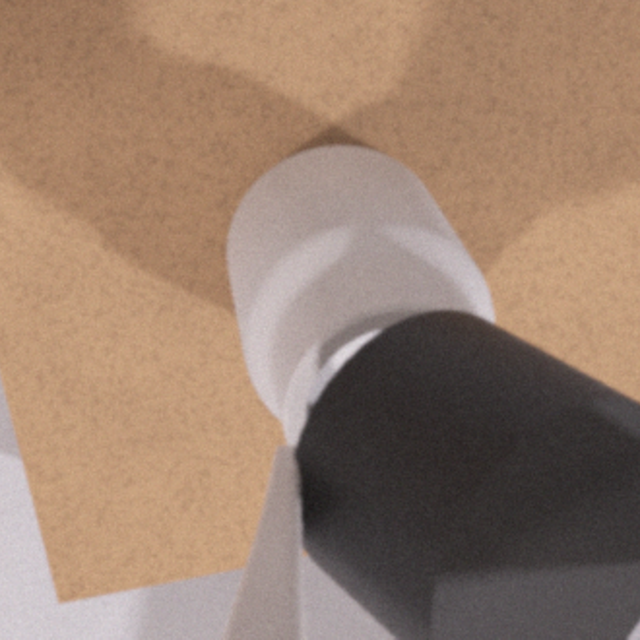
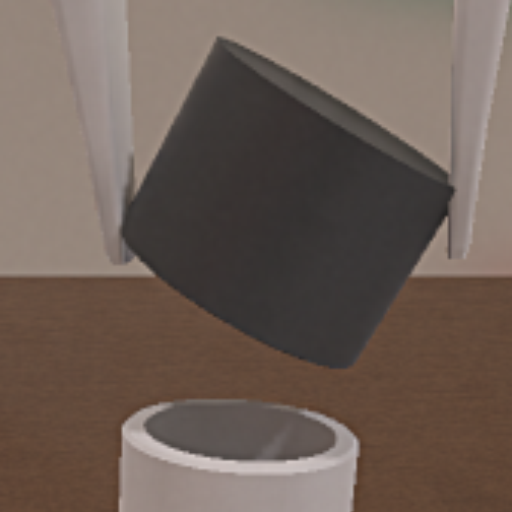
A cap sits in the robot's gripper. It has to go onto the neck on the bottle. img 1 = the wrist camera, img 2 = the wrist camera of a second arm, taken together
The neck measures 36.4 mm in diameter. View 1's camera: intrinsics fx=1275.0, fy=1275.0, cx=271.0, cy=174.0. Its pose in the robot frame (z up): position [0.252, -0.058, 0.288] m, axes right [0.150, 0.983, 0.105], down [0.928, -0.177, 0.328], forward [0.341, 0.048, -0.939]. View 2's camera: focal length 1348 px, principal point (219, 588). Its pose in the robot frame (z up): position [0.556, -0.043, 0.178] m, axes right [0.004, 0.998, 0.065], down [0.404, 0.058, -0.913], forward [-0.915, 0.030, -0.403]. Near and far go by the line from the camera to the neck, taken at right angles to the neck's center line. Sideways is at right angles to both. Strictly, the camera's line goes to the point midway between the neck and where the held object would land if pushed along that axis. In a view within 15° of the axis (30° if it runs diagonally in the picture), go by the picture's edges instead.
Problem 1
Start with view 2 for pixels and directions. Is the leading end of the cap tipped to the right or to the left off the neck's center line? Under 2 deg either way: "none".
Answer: Left

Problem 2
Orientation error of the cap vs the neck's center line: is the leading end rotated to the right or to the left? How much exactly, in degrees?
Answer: Left, 26 deg

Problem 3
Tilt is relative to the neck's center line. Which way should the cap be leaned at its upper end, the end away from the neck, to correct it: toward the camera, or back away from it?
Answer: Back away from it

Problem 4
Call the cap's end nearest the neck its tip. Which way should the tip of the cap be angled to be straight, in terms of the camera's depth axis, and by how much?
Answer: Toward the camera, 2°

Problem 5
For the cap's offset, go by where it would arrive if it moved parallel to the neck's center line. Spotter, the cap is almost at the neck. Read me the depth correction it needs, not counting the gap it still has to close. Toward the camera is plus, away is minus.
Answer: +6.1 mm

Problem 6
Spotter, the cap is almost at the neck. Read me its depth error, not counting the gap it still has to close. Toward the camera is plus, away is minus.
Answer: -6.1 mm

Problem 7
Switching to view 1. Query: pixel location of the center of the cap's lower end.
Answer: (412, 448)

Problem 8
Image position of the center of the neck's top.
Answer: (400, 413)

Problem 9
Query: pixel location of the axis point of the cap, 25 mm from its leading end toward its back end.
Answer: (538, 537)

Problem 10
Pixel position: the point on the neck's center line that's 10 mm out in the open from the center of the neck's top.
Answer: (414, 447)

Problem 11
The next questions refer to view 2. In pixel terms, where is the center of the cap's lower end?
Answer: (239, 294)

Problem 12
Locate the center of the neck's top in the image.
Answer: (240, 430)

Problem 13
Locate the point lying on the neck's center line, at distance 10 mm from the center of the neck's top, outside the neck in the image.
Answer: (245, 366)

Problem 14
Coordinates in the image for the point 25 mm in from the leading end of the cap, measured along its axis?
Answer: (324, 144)

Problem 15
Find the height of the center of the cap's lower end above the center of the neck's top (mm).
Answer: 19.6 mm

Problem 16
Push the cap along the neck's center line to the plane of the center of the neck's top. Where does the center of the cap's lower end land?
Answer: (230, 418)

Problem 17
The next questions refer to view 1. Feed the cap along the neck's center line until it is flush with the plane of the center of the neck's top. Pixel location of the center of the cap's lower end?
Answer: (385, 380)

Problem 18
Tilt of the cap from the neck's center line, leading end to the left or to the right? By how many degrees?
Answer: Left, 24 deg

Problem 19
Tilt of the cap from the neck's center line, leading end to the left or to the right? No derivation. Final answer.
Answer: Left
